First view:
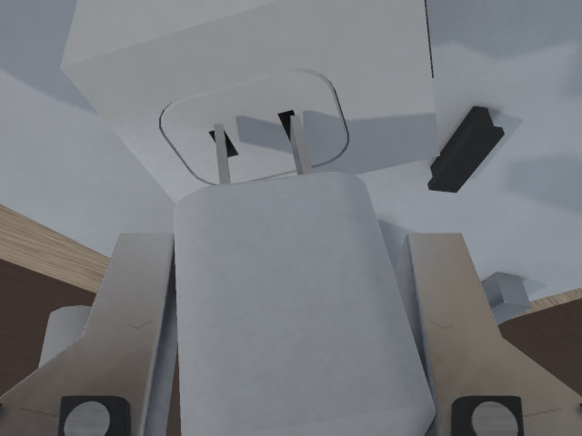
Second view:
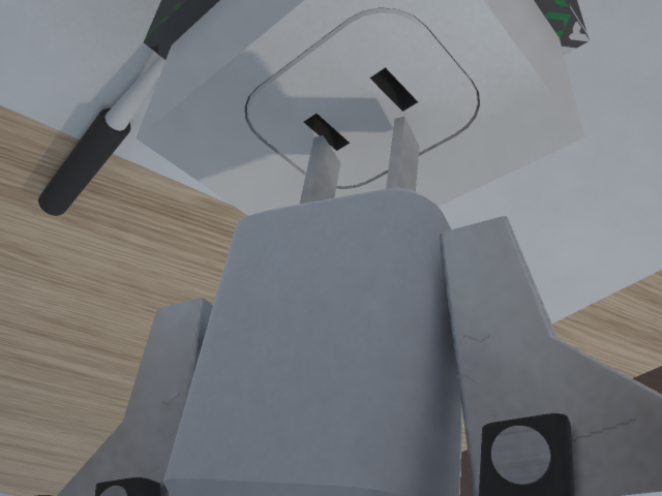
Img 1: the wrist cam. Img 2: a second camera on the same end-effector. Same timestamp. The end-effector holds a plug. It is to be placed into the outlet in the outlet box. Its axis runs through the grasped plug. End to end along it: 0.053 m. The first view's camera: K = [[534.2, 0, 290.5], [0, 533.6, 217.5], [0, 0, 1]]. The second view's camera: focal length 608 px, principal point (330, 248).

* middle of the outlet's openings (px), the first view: (257, 135)
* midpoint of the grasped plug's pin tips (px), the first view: (257, 131)
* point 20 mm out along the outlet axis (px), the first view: (260, 229)
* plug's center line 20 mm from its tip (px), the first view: (273, 227)
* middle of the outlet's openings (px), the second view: (359, 112)
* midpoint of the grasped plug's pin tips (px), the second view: (366, 140)
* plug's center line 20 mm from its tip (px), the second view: (349, 253)
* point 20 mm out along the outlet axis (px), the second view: (352, 218)
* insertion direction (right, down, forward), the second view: [0.07, -0.80, 0.60]
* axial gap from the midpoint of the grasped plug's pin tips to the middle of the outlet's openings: 2.4 mm
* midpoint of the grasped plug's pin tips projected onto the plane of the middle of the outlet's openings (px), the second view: (367, 129)
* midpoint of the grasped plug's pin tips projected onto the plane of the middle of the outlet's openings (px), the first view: (257, 121)
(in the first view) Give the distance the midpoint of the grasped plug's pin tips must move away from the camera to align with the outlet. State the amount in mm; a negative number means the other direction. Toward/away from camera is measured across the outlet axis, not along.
3.4
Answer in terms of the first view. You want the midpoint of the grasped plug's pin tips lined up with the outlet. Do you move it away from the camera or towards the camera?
away
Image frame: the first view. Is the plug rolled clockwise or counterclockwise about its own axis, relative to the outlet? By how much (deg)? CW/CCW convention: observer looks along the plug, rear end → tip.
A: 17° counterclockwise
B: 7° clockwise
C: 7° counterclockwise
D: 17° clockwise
D
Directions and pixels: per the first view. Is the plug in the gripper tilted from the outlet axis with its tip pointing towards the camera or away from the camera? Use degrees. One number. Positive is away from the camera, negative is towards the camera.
2
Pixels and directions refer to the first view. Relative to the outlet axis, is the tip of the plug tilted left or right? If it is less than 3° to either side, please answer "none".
left
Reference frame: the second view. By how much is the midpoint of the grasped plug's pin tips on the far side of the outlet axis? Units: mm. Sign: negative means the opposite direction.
3.1
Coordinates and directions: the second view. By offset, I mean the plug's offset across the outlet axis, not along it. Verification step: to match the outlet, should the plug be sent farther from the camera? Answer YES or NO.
NO
